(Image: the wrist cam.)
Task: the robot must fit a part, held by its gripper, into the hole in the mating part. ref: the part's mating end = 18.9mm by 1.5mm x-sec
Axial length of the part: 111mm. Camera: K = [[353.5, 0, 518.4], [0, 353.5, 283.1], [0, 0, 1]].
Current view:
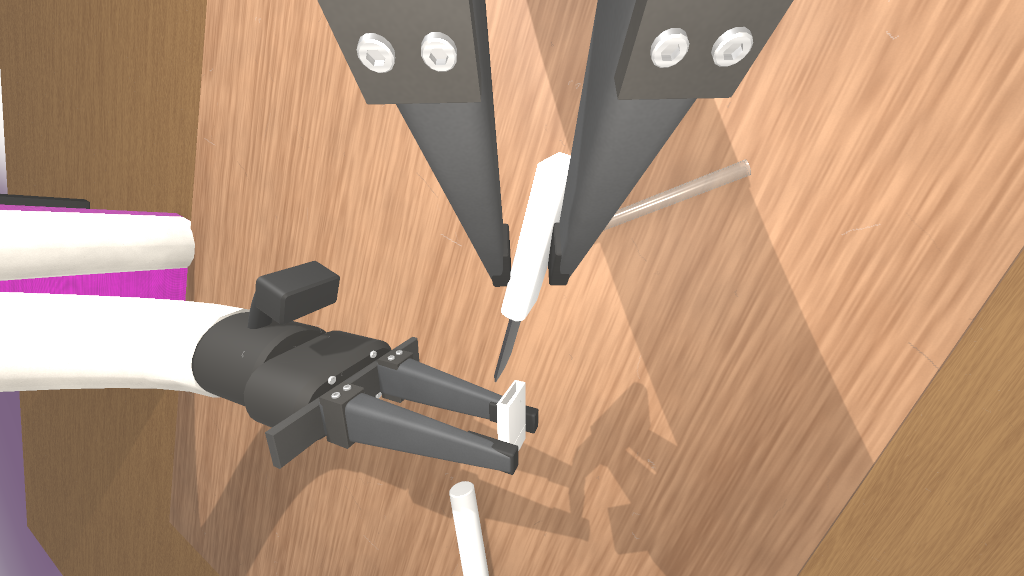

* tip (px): (500, 374)
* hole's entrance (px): (511, 392)
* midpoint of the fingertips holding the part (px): (529, 272)
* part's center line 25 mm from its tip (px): (510, 339)
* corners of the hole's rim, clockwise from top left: (516, 381), (522, 382), (506, 404), (500, 403)
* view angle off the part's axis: 42.8 degrees
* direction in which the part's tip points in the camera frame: [-0.22, 0.81, 0.54]
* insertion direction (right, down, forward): [0.01, 0.95, 0.30]
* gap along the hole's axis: 11.6 mm
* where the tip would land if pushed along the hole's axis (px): (500, 393)
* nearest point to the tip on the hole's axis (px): (511, 373)

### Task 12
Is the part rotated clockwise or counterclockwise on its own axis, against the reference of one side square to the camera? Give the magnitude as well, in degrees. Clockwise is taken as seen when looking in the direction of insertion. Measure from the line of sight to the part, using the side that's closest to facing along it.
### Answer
12.0 degrees clockwise

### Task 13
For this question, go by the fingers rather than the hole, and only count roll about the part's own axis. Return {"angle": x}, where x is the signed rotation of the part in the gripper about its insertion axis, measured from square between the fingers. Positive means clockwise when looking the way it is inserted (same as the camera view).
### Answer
{"angle": 22.4}

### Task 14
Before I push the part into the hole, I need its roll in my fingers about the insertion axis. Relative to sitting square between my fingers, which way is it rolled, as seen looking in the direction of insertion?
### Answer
Clockwise

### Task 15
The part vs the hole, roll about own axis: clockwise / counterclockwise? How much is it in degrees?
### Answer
2.1 degrees counterclockwise

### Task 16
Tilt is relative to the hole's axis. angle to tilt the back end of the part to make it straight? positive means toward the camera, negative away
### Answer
-16.6°

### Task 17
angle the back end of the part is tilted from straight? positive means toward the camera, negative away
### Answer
+16.6°

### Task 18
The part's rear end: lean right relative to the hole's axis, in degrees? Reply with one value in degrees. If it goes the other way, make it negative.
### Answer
12.6

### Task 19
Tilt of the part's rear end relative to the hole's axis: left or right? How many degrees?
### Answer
12.6 degrees right
